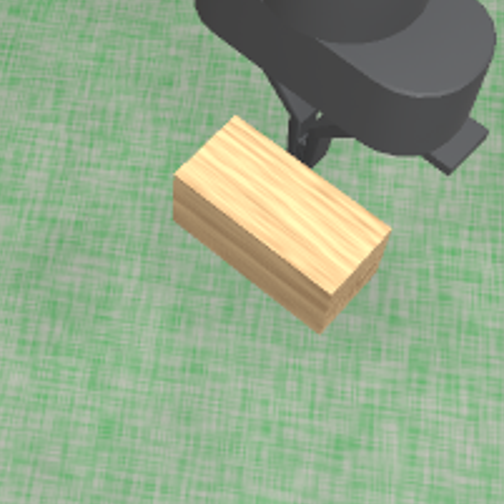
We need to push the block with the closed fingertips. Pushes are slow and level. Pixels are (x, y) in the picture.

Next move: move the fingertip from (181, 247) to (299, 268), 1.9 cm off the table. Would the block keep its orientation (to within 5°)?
No
